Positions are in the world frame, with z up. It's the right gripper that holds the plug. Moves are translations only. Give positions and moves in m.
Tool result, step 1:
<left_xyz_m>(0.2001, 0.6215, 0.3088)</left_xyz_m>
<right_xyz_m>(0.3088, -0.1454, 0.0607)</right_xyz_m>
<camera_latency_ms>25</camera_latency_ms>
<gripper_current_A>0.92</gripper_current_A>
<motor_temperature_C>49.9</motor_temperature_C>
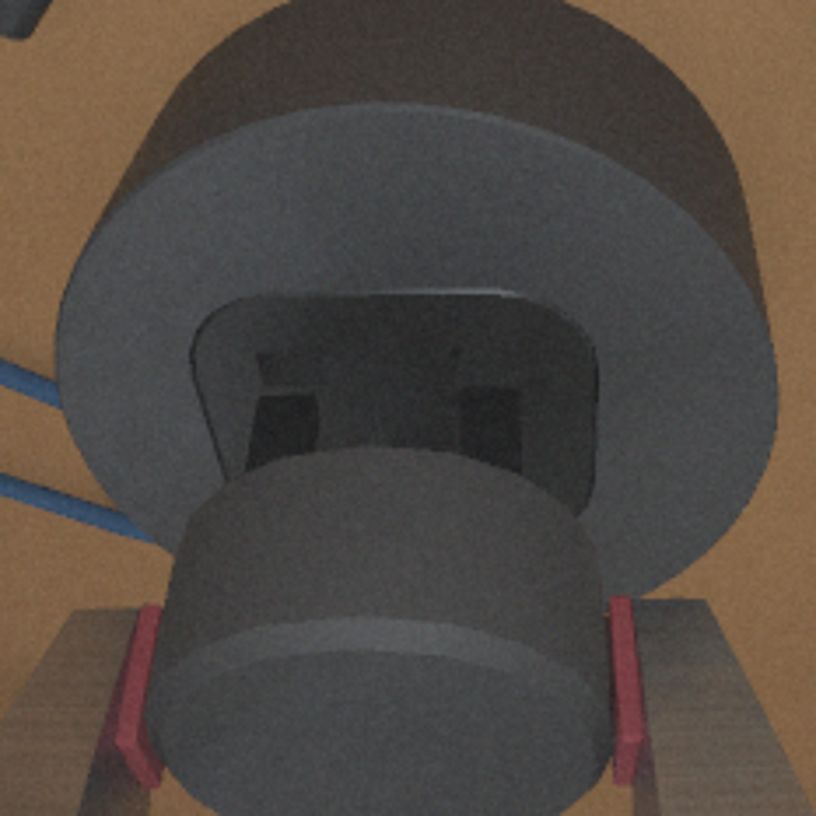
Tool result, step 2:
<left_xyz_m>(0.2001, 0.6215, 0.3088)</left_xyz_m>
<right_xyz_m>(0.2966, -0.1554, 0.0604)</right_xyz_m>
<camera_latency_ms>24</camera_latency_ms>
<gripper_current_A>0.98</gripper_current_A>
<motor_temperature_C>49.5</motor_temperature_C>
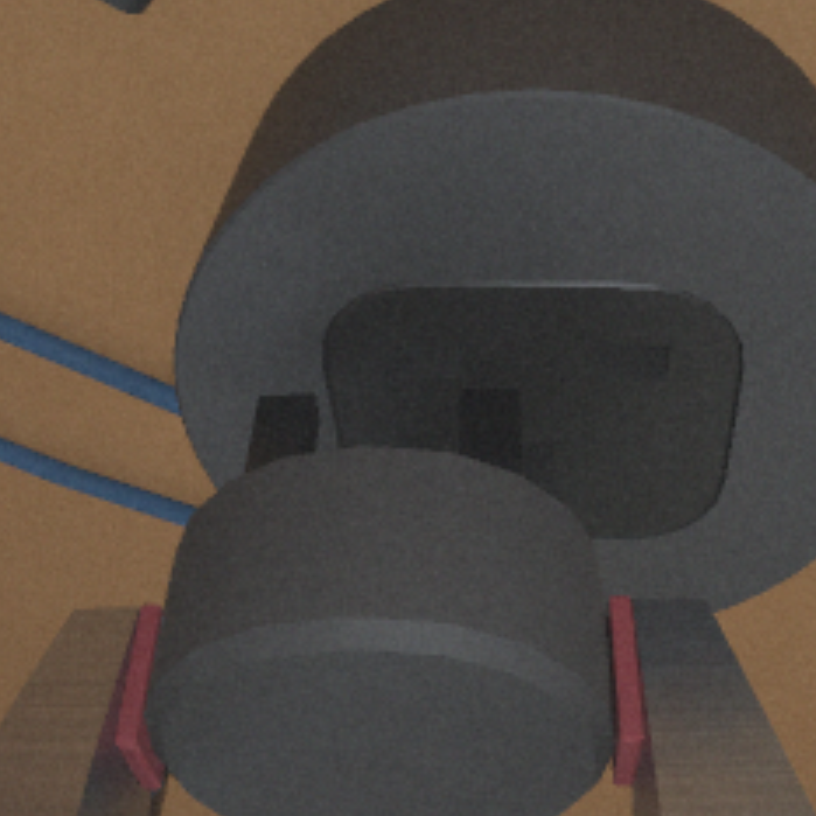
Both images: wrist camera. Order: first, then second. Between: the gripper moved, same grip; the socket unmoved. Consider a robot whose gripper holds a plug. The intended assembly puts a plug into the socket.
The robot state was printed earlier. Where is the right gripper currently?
(0.2966, -0.1554, 0.0604)
